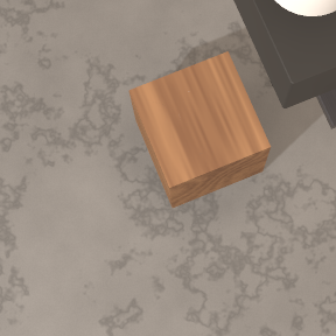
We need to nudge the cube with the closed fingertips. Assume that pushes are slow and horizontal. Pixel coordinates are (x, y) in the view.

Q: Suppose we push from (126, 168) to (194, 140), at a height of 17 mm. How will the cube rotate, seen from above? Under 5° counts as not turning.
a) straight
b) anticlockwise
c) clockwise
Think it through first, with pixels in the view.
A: In the view, it goes mostly right.
The center of mass is at (199, 133). Projected to the push's height, it's at (198, 139).
The push's line passes through the center of mass.
Pushing right, through the center of mass, slides it with almost no turn.
Answer: a
